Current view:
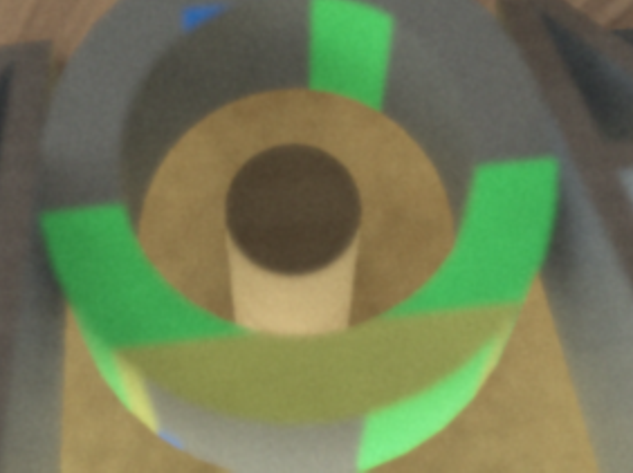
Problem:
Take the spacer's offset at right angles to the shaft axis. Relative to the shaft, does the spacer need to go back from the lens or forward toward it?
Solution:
Back from the lens, 2.5 mm.
